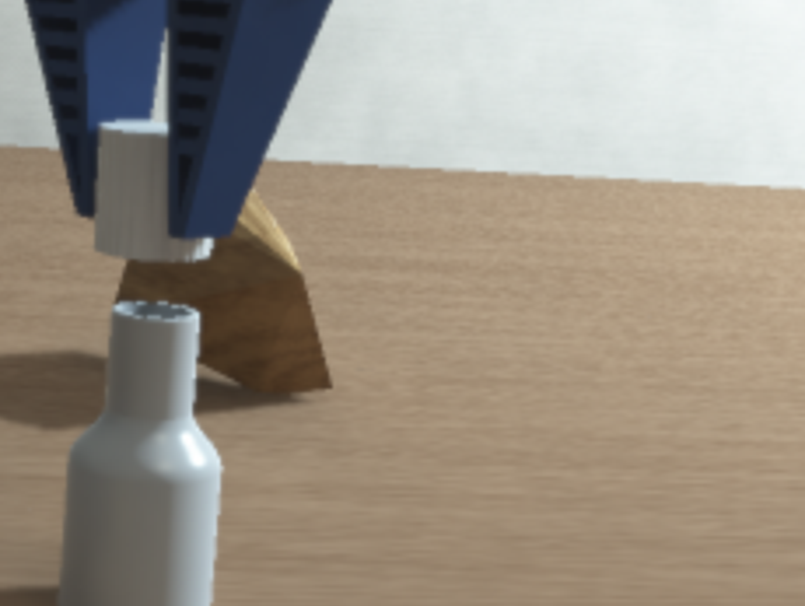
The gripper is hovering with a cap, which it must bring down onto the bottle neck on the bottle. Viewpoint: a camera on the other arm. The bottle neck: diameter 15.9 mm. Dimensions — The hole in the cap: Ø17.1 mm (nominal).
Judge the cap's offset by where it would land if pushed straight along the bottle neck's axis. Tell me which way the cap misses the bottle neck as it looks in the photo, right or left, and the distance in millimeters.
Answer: Left, 1.5 millimeters
